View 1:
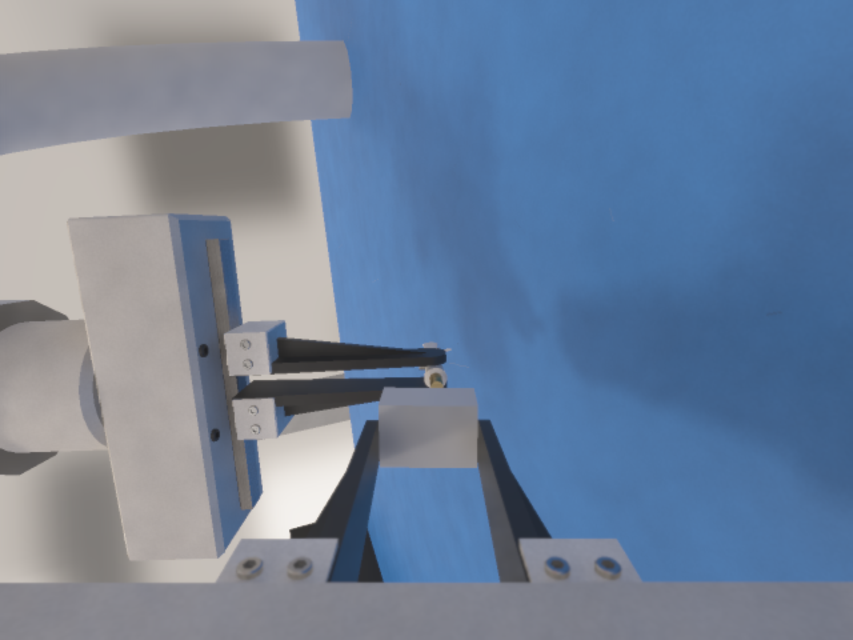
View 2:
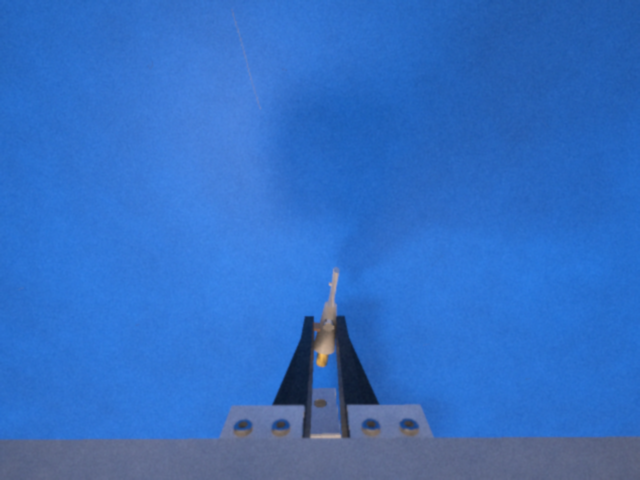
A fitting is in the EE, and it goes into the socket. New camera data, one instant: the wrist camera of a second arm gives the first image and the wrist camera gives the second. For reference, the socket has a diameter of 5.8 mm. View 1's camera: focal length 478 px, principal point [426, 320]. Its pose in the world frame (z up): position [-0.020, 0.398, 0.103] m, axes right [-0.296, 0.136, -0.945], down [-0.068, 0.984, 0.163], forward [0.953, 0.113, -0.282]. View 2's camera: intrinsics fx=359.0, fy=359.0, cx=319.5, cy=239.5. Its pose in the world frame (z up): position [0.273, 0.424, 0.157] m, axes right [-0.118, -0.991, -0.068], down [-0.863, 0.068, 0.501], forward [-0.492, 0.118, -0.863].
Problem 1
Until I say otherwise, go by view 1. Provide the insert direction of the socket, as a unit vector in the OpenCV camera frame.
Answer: [-0.02, 0.19, -0.98]
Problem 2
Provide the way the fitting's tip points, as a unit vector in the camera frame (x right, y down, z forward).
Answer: [0.05, 0.34, -0.94]
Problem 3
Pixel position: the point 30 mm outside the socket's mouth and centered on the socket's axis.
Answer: [439, 380]
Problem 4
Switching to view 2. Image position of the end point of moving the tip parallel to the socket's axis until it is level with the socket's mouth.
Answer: [321, 404]
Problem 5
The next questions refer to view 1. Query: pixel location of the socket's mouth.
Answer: [440, 407]
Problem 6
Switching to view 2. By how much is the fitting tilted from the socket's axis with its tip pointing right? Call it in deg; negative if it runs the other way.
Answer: -8.6
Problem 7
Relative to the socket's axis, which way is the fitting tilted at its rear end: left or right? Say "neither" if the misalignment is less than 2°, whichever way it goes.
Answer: Right
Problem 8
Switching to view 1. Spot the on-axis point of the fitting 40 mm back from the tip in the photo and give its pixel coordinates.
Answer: [430, 346]
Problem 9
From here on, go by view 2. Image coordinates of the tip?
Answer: [321, 363]
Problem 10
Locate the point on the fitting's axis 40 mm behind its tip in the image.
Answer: [335, 276]
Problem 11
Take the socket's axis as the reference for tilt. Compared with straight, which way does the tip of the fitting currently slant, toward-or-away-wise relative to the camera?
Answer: Away from the camera
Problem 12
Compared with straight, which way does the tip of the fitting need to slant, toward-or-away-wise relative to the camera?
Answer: Toward the camera
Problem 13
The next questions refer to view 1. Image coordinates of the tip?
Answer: [437, 387]
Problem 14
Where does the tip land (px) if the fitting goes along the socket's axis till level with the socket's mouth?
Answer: [437, 405]
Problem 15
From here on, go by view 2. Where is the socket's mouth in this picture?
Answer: [320, 403]
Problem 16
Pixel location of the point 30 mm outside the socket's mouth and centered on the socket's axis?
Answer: [319, 339]
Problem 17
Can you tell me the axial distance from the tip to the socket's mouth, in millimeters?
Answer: 19.6 mm
